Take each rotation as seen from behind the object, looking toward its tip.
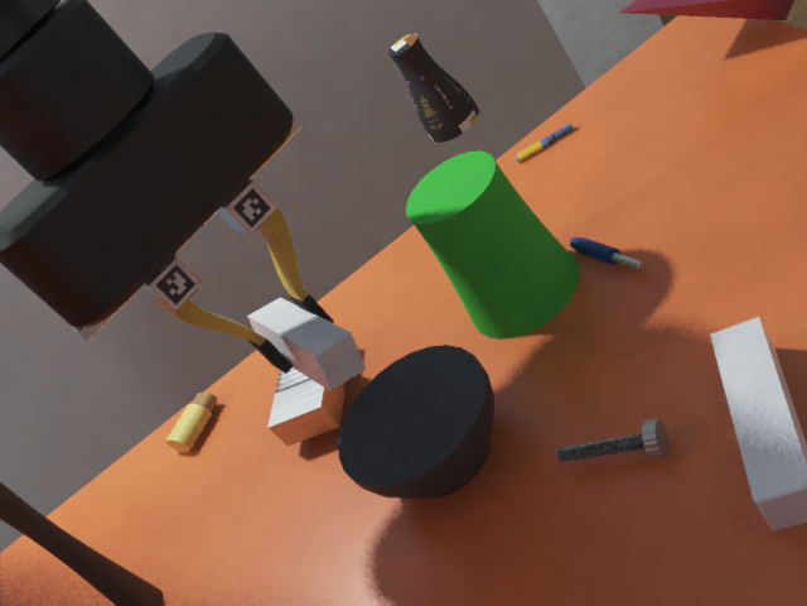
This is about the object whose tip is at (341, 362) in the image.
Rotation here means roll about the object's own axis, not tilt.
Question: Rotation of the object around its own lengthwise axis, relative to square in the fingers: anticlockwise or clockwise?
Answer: anticlockwise

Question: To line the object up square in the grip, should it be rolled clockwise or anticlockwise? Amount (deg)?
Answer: 18° clockwise
